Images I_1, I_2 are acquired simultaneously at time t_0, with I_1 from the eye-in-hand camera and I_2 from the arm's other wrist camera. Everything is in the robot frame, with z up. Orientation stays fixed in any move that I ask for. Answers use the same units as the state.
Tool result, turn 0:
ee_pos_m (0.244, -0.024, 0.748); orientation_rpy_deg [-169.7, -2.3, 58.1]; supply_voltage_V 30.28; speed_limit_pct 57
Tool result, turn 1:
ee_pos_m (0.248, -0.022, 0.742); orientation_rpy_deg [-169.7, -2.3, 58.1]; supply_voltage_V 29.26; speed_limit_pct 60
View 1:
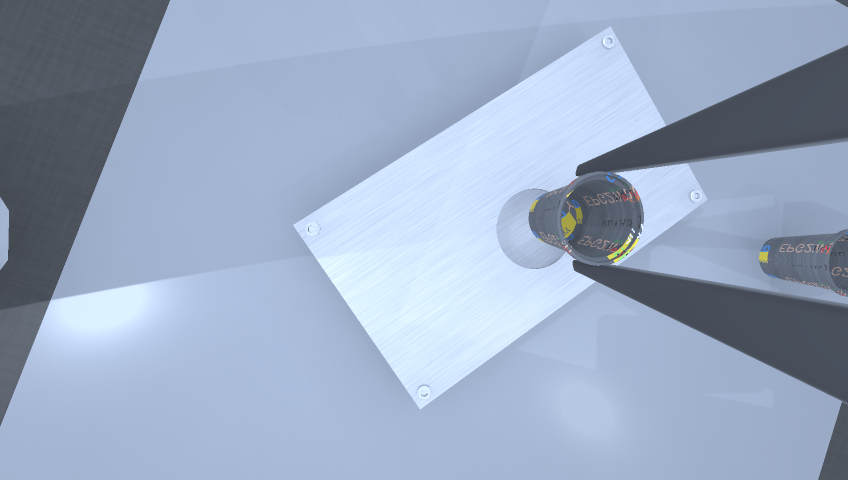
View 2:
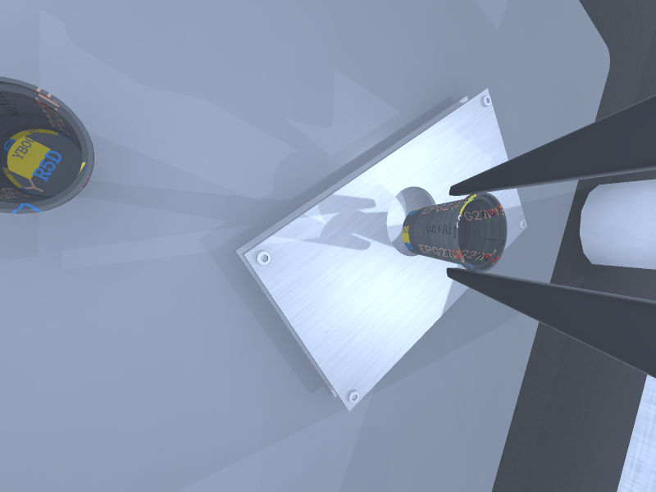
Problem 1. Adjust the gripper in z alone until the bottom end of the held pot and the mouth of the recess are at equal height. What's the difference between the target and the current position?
(0.000, 0.000, -0.008)
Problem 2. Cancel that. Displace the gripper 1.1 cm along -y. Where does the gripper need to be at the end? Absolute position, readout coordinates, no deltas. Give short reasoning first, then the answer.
Now at (0.248, -0.022, 0.742)
Move by (0.000, -0.011, 0.000)
x: 0.248 + 0.000 = 0.248
y: -0.022 - 0.011 = -0.033
z: 0.742 + 0.000 = 0.742
=> (0.248, -0.033, 0.742)
